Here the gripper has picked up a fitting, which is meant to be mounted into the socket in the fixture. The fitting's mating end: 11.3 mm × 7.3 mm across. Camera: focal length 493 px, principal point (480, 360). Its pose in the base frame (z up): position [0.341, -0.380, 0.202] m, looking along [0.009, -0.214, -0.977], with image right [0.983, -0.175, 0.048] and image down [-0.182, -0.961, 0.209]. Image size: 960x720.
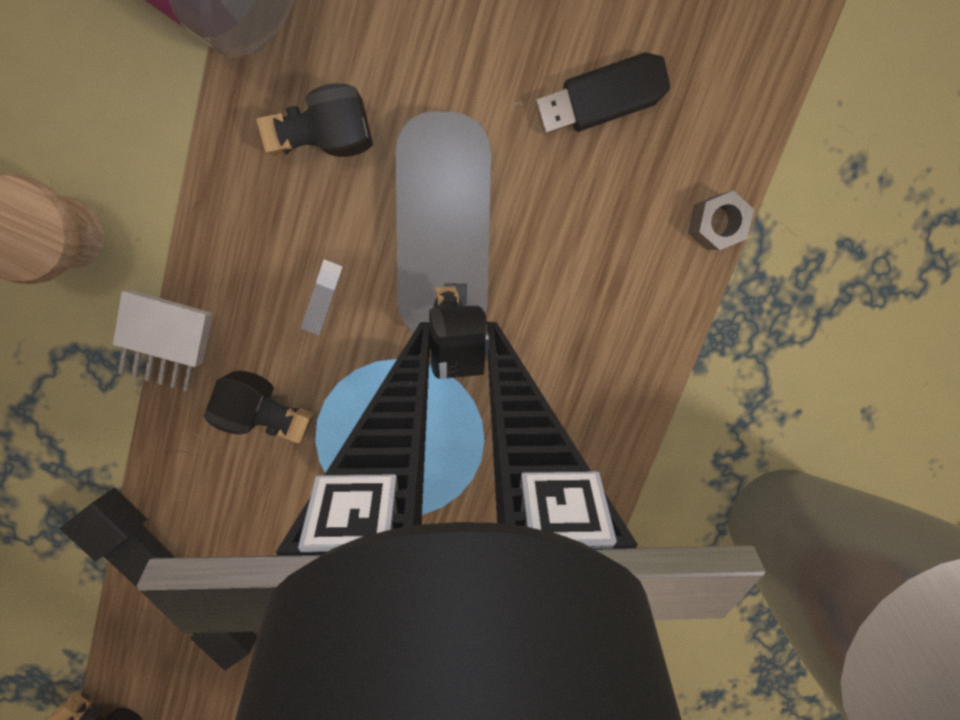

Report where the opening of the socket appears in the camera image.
(455, 300)

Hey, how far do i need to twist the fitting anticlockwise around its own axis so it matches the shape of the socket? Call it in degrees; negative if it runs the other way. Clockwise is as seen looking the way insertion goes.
-2.4

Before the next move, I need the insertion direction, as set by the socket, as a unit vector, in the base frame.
[0.00, 0.00, -1.00]

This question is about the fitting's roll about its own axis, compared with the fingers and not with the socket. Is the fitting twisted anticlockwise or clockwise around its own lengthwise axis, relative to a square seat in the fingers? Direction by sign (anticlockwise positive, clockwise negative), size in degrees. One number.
-0.6

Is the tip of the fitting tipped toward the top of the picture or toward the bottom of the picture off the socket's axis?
up

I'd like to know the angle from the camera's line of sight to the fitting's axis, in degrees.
29.6°

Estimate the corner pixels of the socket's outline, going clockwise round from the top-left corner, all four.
(443, 283), (466, 283), (466, 316), (443, 316)

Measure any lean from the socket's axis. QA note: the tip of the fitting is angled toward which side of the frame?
Left

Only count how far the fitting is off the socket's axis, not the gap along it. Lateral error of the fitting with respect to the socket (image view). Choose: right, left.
Left

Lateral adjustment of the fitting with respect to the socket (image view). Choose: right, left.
Right

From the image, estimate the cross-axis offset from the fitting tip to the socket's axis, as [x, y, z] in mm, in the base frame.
[3.5, -1.4, 0.0]

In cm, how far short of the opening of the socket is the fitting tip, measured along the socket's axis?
Hard to tell from nearly end-on: roughly 0 to 1.3 cm. A look from the side would help.

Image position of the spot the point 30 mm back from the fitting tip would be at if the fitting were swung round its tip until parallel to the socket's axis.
(443, 309)

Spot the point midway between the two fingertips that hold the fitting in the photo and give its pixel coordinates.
(458, 330)

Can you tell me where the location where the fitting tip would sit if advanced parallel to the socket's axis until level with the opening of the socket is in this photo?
(445, 298)

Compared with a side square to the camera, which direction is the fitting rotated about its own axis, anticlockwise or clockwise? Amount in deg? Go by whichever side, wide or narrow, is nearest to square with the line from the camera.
clockwise, 14.0°

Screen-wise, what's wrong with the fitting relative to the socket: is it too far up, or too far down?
It's too far up on the screen.

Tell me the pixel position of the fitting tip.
(445, 300)
